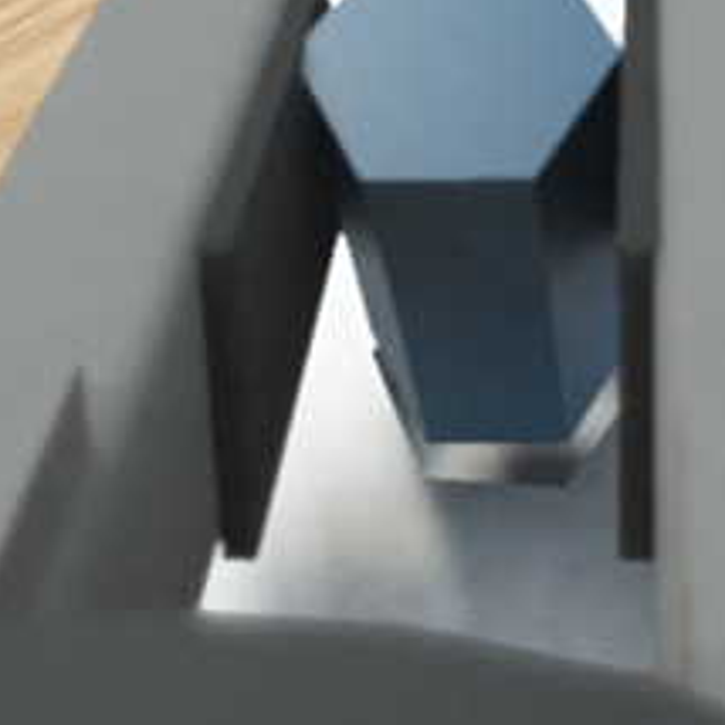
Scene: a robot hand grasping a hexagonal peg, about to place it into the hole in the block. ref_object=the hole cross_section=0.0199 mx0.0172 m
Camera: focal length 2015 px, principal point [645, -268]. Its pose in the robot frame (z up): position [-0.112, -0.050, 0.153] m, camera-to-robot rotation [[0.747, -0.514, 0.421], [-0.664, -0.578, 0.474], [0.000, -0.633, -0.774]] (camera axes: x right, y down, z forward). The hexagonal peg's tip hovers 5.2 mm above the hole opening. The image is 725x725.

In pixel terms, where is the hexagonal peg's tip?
[504, 329]
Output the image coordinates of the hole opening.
[508, 361]
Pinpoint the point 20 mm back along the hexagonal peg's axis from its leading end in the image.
[479, 181]
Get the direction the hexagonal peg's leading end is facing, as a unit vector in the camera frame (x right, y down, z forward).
[0.03, 0.68, 0.73]
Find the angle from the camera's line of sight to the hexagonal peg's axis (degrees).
27
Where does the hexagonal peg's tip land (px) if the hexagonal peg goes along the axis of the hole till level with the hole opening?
[508, 358]
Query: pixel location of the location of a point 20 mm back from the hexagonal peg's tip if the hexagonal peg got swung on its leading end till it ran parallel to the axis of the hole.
[487, 198]
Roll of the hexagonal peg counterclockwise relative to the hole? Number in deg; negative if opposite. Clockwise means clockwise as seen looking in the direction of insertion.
+4
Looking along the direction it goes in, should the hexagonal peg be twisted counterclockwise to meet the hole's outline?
No.
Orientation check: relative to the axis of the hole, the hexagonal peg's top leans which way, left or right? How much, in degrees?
1° left
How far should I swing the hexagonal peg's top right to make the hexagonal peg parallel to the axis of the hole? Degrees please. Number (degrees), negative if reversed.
+1
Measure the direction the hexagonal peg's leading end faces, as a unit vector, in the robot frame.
[-0.02, -0.06, -1.00]
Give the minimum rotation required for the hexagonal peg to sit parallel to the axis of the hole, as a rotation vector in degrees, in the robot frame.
[4, -1, 0]
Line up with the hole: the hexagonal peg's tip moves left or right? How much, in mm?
0.1 mm left
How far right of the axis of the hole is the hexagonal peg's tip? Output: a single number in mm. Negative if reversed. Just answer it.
+0.1
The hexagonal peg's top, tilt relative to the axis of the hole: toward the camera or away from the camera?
Away
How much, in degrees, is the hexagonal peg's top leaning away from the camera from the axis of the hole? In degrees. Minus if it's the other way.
+4
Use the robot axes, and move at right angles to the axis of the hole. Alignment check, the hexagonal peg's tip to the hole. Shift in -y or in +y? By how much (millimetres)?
0.2 mm -y
